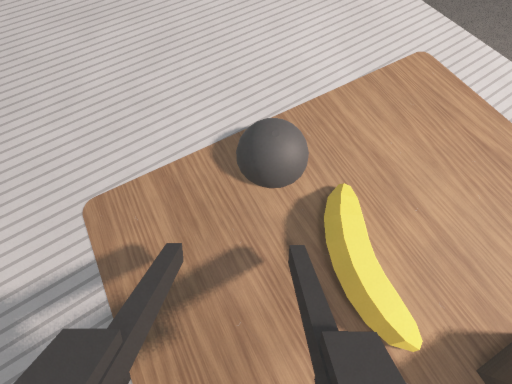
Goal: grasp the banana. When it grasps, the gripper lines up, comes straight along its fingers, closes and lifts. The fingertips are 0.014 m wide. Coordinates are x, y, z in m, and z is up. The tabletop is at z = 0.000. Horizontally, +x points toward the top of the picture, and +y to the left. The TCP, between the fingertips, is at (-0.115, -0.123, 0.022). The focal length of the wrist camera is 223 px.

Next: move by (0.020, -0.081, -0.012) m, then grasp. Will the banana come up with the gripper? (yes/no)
yes

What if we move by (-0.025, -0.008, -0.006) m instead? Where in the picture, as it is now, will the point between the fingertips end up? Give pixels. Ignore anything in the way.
(248, 293)
